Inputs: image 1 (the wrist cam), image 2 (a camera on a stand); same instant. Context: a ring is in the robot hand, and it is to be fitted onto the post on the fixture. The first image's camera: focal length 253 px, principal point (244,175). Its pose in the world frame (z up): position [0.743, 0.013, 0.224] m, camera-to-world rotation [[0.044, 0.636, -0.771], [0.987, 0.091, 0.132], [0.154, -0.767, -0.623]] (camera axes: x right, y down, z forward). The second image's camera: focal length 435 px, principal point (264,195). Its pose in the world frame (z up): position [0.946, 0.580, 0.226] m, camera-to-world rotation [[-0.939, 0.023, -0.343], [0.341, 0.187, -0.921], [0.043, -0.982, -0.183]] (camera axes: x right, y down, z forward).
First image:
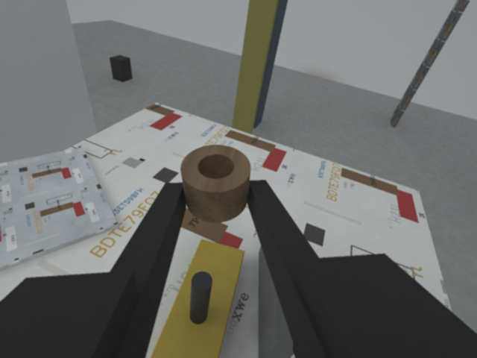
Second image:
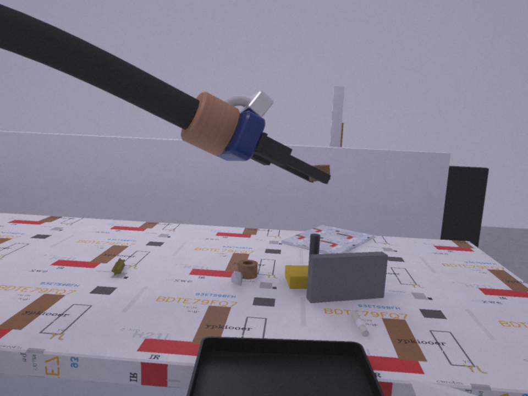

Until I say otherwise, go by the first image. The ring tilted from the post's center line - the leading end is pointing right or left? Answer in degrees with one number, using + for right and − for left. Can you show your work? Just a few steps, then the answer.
Leading end at (217,197)
20 mm back along its center line: (216,168)
If it were straight, that would be at (220,166)
The difference has a component of 4.5 px left
At about 2.23 px/mm, that's 4.5 / 2.23 = 2.0 mm
Its top leans asin(2.0 / 20) = 6° that way, so its leading end points right
Answer: 6

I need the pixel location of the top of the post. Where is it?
(201,281)

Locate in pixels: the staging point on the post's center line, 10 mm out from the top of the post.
(202,273)

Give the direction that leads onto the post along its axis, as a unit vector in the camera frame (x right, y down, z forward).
[-0.15, 0.77, 0.62]

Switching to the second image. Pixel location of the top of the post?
(315,234)

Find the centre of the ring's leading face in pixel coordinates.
(319,180)

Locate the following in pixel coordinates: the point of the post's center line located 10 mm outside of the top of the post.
(315,228)

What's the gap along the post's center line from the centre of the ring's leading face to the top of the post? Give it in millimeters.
83.9 mm

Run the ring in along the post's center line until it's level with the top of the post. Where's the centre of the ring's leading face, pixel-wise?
(316,235)

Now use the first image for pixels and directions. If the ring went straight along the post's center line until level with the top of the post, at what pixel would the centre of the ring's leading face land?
(206,281)
